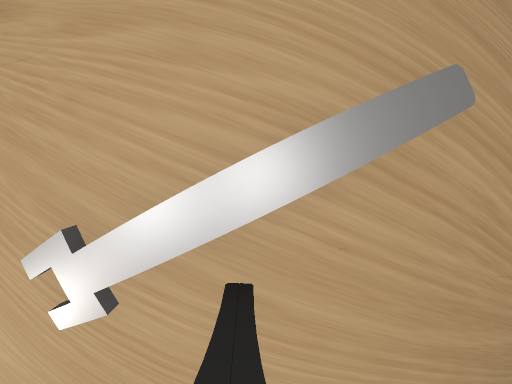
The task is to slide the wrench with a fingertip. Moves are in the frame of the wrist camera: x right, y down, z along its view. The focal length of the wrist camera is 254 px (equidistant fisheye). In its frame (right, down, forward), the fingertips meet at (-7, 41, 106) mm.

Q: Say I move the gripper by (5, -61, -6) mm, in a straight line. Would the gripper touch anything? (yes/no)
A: yes
